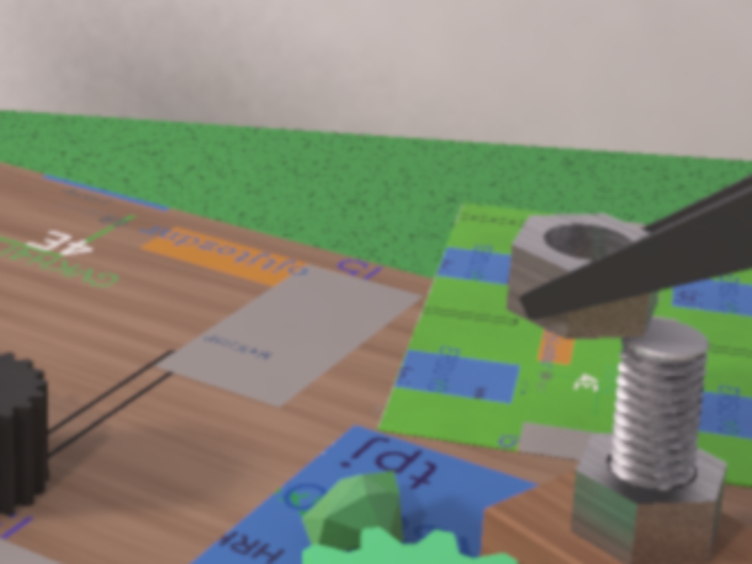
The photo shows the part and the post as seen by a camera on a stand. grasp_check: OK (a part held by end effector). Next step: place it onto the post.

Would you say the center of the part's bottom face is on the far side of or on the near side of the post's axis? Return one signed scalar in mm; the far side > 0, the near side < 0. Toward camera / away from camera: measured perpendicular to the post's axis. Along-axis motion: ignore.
4.2
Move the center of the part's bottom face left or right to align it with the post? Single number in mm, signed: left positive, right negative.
-15.6
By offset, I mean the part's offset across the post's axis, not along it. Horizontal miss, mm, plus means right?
-15.6 mm
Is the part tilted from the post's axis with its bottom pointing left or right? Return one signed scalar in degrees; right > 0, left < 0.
-1
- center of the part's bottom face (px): (581, 307)
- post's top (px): (665, 336)
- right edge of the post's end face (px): (706, 341)
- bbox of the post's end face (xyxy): [625, 319, 706, 354]
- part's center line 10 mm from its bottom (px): (587, 259)
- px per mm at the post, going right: 5.6
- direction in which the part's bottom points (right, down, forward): [-0.03, 0.95, 0.32]
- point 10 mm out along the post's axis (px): (671, 286)
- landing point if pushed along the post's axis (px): (581, 315)
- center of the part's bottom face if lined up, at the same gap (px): (666, 328)
